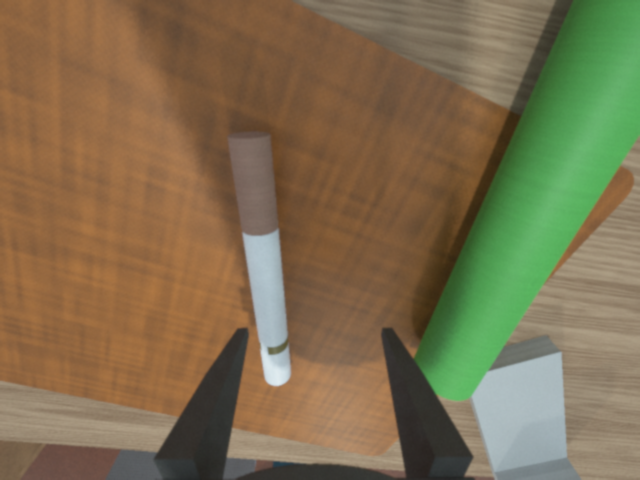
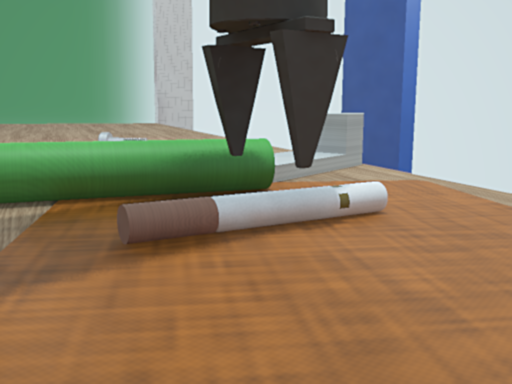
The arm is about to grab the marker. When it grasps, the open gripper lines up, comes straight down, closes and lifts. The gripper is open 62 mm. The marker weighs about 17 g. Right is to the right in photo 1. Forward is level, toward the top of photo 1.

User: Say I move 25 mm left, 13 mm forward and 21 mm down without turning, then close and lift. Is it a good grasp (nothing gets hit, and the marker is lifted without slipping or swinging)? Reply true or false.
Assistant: true
